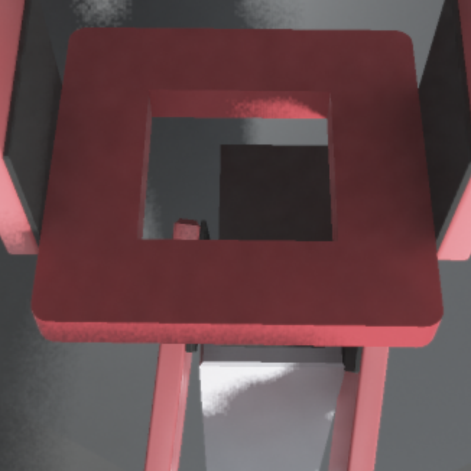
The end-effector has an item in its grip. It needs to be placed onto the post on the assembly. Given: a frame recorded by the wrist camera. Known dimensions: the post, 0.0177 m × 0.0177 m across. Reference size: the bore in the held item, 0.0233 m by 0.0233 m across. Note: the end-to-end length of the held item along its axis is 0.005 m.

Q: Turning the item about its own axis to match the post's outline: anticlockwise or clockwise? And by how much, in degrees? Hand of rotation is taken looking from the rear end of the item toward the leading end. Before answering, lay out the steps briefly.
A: Across its leading end, its midline runs from (58,185) to (418,189)
Matched to the post, that would run from (58,185) to (418,188)
So it's rolled about 0°
Answer: 0°
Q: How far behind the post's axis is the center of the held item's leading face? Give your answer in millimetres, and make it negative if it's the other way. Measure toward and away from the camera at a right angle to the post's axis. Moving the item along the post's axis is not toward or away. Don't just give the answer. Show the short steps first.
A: Leading end at (238,187), post at (281,192)
Gap along the axis ≈ 11.7 mm
Pushed straight on, it lands at (237,240)
Its miss has a component of 50.2 px toward the viewer
Scale that way ≈ 5.74 px/mm
Offset = 50.2 / 5.74 = 8.7 mm
Answer: -8.7
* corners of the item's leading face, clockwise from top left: (76,55), (404,58), (436,348), (37,342)
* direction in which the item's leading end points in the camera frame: [0.01, 0.47, 0.88]
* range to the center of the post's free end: 12.7 cm
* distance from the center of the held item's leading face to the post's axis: 10.5 mm
